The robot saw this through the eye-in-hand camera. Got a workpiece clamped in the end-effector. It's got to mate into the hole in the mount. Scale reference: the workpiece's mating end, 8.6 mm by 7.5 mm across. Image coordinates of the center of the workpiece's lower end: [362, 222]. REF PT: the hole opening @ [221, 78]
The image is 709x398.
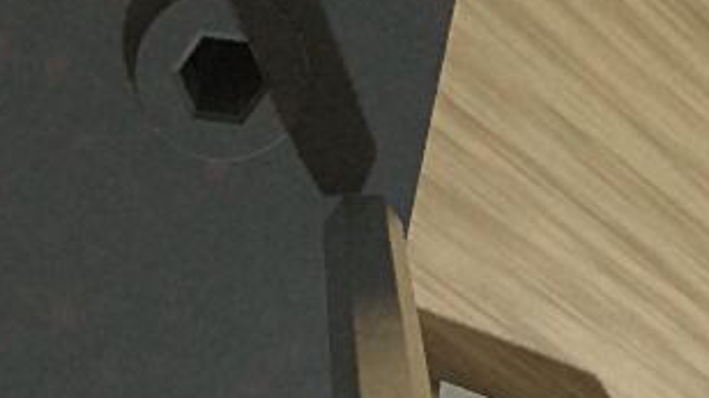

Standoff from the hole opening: 1.5 mm
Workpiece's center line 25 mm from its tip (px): [378, 366]

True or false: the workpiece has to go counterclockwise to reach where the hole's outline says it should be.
False.

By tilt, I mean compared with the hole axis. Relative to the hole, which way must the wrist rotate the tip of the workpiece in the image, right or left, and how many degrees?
Left, 2 degrees

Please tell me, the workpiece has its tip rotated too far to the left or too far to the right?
Too far to the right.

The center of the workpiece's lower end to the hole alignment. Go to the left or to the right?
Left

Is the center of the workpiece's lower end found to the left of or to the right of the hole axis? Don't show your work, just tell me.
Right

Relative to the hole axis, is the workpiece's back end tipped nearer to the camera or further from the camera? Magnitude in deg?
Further, 7°

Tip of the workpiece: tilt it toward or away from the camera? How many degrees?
Away, 7°
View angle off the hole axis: 17°

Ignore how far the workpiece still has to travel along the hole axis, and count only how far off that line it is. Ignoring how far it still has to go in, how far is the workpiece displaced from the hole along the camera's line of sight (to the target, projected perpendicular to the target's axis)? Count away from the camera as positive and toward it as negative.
+16.7 mm

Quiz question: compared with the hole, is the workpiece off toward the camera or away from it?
Away from it
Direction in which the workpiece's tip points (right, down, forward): [-0.02, -0.61, 0.79]
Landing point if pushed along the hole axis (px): [360, 217]
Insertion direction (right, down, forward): [-0.04, -0.51, 0.86]
